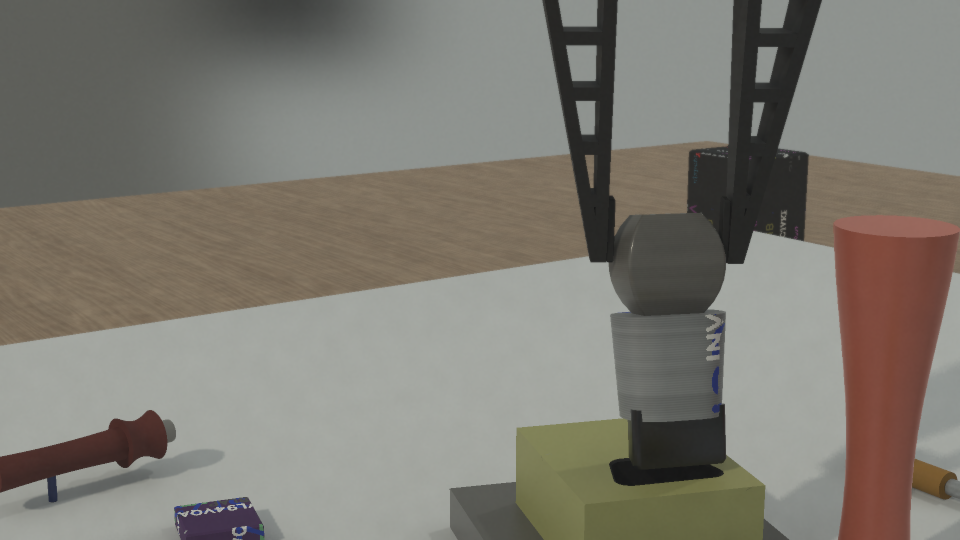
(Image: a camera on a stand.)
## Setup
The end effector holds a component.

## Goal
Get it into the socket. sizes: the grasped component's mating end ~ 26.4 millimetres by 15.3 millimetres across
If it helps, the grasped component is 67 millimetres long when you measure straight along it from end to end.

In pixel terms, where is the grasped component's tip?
(671, 461)

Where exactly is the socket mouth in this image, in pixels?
(660, 468)

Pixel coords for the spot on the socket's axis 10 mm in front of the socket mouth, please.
(661, 433)

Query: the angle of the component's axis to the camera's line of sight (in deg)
79.2 deg

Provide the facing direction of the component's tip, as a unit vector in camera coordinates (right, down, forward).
[0.03, 1.00, 0.04]

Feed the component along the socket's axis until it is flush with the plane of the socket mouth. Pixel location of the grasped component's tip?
(671, 467)

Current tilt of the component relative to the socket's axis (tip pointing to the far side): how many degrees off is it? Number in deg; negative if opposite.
-9.7

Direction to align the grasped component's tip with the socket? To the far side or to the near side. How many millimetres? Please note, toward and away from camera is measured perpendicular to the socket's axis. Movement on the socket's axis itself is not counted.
near side, 1.0 mm

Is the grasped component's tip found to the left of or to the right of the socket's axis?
right

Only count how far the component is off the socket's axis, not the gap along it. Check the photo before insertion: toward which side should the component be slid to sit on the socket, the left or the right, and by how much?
The left, 2.9 mm

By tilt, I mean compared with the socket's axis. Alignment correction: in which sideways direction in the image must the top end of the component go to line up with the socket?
Right

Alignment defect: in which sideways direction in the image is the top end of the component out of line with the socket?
Left

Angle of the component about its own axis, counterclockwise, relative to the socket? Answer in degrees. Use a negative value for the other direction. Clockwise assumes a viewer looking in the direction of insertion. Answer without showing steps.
-1.7
